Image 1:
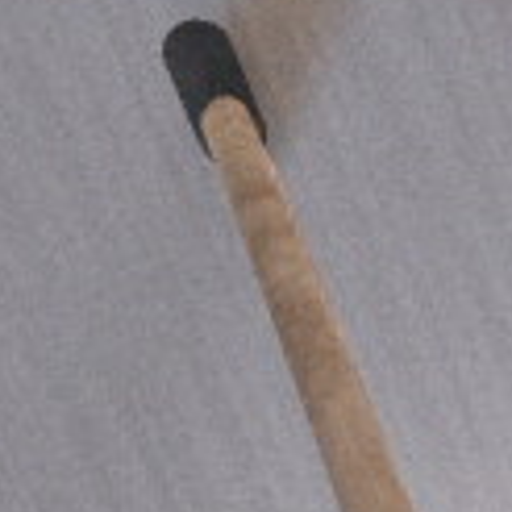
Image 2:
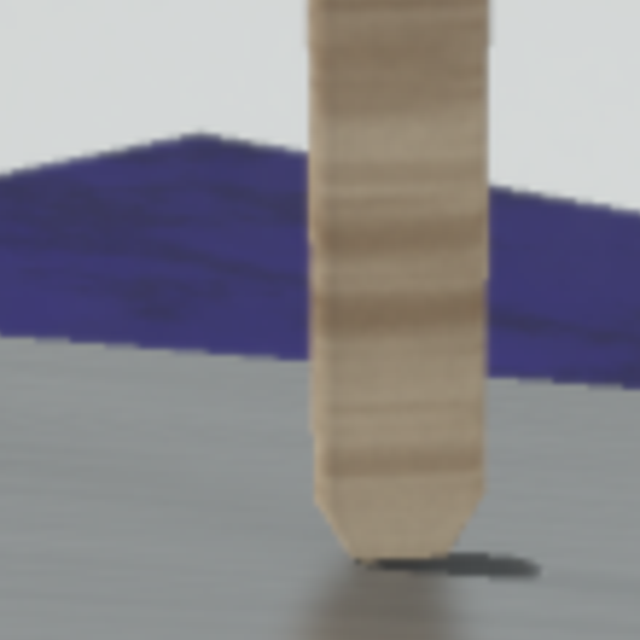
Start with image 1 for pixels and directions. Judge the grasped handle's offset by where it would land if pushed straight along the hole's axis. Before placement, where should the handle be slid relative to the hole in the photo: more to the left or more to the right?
It should be slid more to the left.

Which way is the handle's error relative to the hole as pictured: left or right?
Right

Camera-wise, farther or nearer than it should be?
Farther

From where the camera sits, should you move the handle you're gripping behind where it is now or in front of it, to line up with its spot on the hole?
In front

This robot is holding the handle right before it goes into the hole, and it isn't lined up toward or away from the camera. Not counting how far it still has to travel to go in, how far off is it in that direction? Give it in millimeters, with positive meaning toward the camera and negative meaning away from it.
-2.9 mm

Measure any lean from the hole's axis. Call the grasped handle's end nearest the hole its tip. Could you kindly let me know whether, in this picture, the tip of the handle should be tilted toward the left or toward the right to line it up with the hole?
The tip should be tilted toward the right.

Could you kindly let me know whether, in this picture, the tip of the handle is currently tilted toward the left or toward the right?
The tip is tilted toward the left.

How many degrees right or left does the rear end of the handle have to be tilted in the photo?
11° left.

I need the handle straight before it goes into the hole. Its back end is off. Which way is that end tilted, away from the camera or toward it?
Away from the camera.
